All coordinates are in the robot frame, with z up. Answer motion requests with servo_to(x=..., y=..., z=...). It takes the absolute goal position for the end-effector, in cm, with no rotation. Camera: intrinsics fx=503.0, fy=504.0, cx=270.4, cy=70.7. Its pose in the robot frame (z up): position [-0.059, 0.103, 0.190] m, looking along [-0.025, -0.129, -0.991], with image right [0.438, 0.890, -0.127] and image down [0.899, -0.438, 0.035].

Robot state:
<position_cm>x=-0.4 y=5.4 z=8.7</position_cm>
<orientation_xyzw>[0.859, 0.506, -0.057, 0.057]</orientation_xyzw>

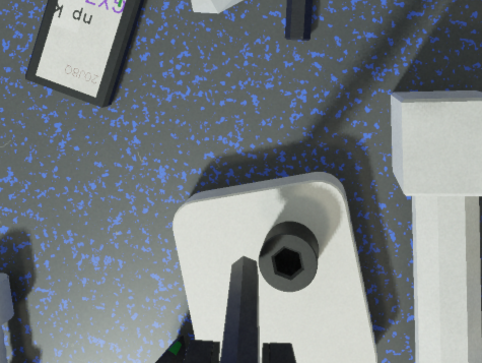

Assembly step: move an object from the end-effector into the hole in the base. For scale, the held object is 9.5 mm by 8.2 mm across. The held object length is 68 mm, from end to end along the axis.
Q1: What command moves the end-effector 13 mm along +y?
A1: servo_to(x=-0.4, y=6.7, z=8.7)
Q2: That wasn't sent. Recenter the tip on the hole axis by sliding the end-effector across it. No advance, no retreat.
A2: servo_to(x=0.1, y=6.6, z=8.7)
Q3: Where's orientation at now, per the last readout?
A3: [0.859, 0.506, -0.057, 0.057]
